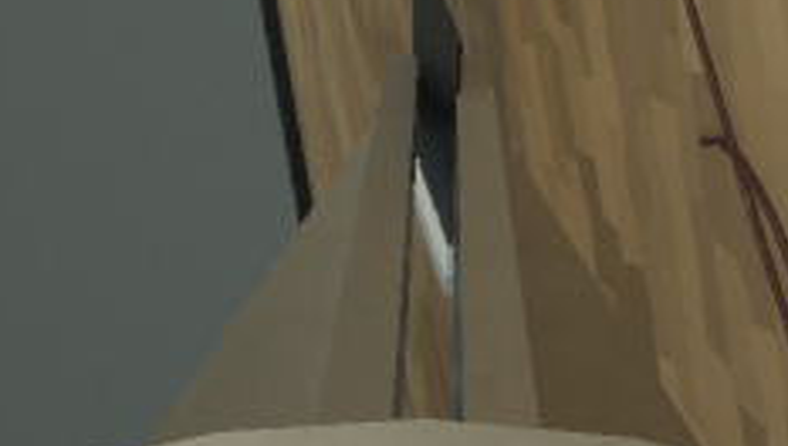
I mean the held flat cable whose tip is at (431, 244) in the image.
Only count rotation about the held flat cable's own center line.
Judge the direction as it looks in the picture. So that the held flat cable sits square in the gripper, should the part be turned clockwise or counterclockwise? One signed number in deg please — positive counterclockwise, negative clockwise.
-19
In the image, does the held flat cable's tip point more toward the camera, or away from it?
away
